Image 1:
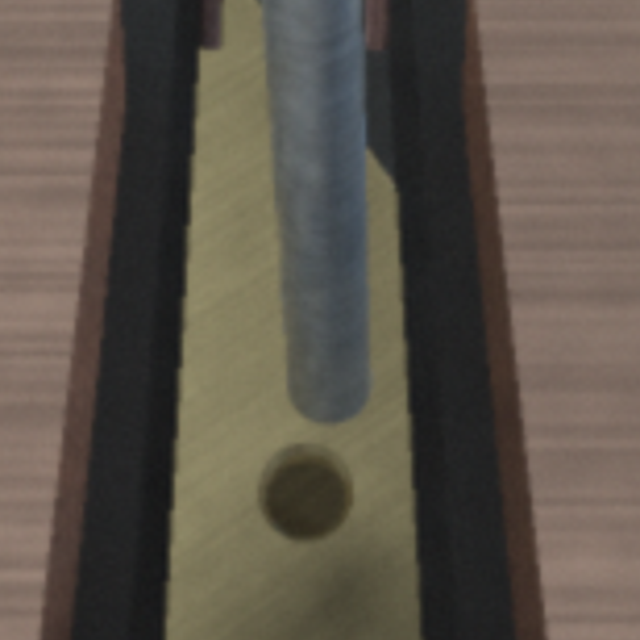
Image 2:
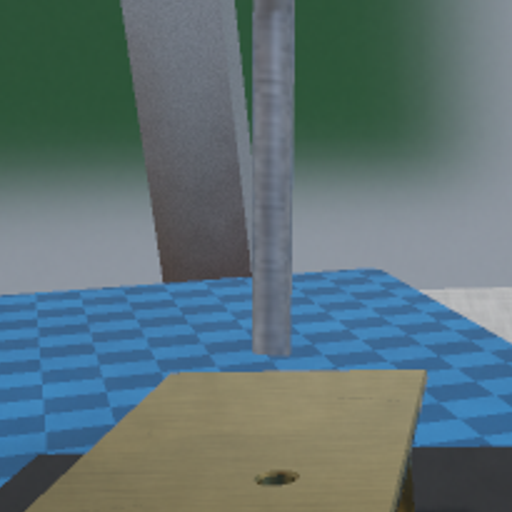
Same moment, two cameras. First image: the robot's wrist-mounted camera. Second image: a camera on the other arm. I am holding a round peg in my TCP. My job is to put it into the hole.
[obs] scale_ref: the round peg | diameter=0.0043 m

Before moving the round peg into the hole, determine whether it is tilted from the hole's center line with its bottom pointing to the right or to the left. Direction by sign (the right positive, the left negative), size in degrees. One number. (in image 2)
-7

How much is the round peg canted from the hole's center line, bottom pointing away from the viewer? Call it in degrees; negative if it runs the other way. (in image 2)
-8

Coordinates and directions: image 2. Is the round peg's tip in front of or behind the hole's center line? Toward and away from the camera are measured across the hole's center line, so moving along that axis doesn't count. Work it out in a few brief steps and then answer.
Image 2: bottom at [271, 353], hole at [276, 477]
Image 1: bottom at [329, 385], hole at [305, 491]
Let g be the gap along the axis, d the offset away from image 2's camera, and s the offset to the right in image 2
s ≈ 1.0 mm
In image 2 it looks 14.2 mm out along the axis: 0.94 g + 0.33 d = 14.2
In image 1 it looks 1.4 mm across the axis (right is positive): -0.69 d + 0.72 s = 1.4
Solving: g = 15.5 mm, d = -1.0 mm
So: In front

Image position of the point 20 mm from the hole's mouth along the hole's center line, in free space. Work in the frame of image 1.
[300, 350]

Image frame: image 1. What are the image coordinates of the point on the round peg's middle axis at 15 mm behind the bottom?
[321, 205]

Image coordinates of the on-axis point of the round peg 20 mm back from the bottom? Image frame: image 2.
[272, 169]

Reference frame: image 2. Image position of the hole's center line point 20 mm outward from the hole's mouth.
[257, 312]

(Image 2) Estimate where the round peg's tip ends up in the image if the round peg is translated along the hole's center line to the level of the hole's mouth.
[285, 479]

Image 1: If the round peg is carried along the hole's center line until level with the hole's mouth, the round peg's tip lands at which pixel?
[330, 490]
